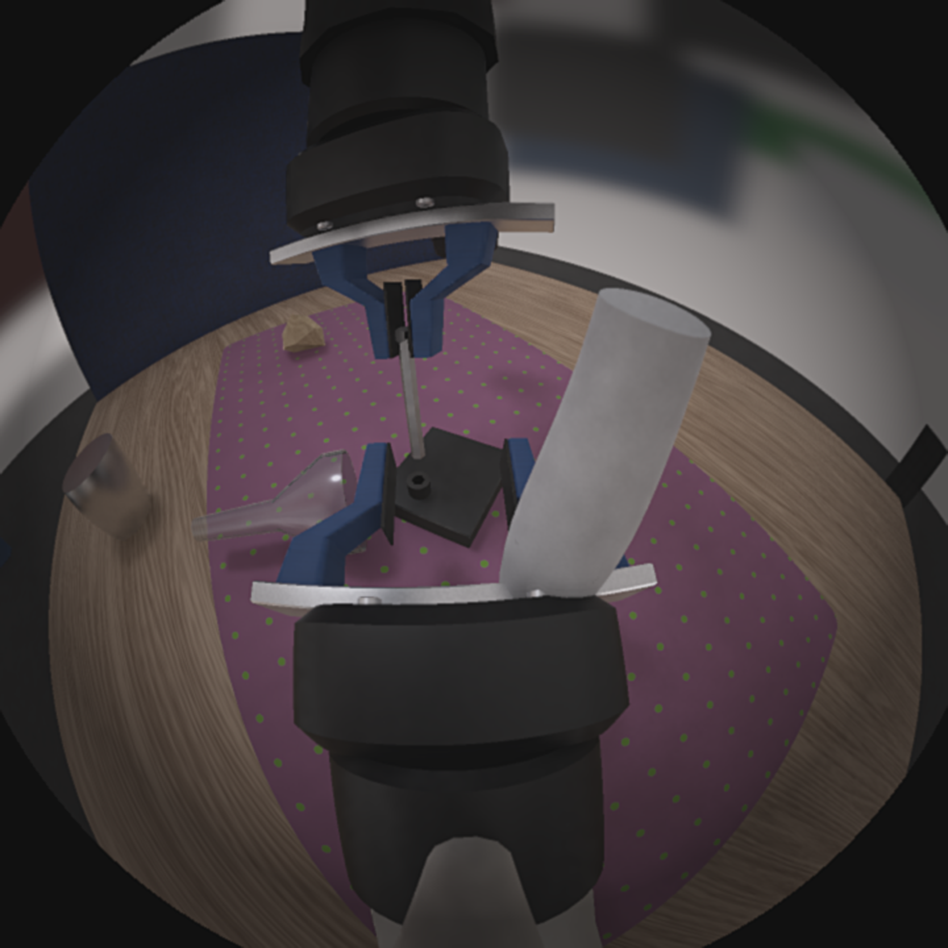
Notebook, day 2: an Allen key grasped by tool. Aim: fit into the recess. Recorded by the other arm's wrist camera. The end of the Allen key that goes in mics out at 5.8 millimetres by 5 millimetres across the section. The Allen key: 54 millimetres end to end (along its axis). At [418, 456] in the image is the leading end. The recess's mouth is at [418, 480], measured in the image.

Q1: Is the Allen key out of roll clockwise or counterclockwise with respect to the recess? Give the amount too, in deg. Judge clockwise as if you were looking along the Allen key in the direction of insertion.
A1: Unclear from this view: probably between 32 degrees clockwise and 1 degree counterclockwise. A closer look or another angle would help.
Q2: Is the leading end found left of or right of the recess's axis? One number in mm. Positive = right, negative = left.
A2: 1
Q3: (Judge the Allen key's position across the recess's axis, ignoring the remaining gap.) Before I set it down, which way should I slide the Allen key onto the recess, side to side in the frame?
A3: Left
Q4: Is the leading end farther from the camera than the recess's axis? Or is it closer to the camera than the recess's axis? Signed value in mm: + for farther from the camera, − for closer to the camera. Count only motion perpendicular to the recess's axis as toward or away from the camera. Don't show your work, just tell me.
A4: -1
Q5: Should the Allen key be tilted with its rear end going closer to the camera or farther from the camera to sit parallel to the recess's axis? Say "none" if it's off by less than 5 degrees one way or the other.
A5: closer
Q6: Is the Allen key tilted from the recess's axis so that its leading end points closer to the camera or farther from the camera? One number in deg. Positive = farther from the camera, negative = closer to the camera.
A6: -16
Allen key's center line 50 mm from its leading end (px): [404, 337]
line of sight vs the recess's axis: 42 degrees
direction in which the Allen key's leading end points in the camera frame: [0.04, 0.85, 0.52]
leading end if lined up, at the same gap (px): [414, 455]
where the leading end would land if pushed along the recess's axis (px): [421, 481]
